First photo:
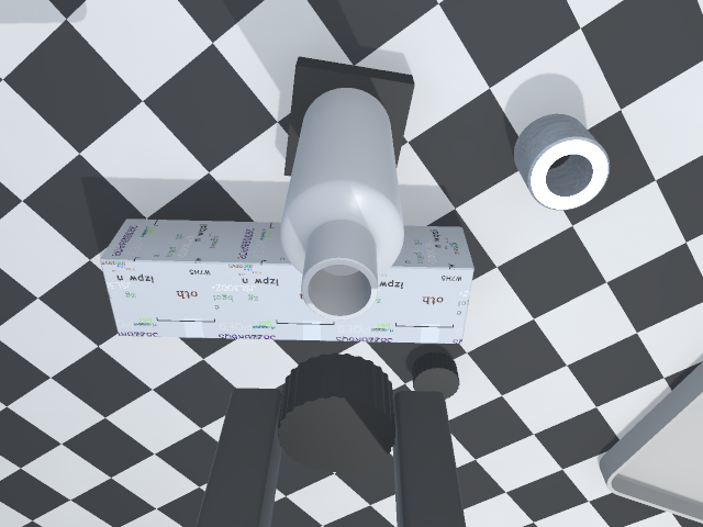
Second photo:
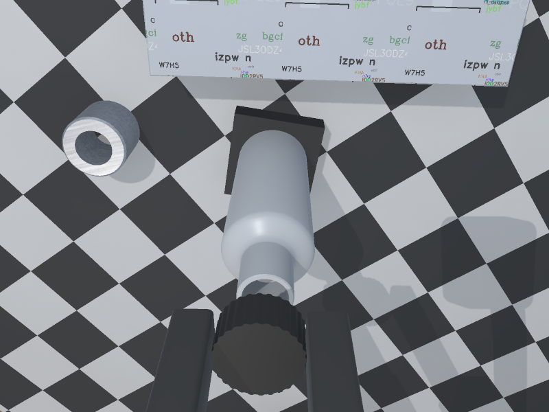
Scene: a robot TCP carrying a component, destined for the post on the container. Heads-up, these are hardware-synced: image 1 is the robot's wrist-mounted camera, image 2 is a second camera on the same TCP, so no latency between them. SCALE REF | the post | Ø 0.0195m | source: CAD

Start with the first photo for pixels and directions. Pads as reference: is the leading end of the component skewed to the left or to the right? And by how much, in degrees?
left, 1°

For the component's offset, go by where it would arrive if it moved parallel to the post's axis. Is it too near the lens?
No

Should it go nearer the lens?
Yes
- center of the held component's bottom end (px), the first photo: [337, 392]
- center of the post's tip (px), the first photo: [339, 291]
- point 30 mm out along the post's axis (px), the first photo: [336, 374]
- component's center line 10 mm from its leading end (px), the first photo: [337, 428]
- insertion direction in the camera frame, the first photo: [0.01, -0.55, 0.84]
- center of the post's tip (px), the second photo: [265, 298]
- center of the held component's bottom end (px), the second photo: [261, 329]
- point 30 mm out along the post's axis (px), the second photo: [261, 367]
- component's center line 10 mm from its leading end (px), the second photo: [259, 354]
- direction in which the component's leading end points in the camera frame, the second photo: [0.04, -0.45, 0.89]
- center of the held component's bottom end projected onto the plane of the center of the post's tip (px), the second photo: [264, 274]
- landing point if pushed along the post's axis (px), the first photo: [340, 322]
